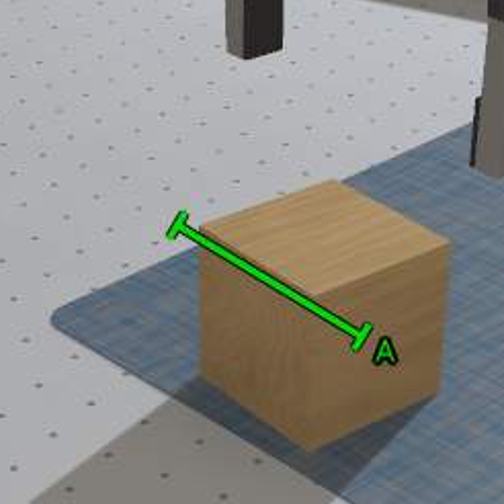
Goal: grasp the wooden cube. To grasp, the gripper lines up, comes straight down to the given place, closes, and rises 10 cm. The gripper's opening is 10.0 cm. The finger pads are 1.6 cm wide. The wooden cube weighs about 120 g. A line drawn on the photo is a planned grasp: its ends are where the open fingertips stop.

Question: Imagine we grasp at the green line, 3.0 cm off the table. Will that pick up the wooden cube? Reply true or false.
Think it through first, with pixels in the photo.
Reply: Open fingertips: (177, 225) and (361, 336)
Way in: a finger hits the wooden cube at (384, 253).
Answer: false
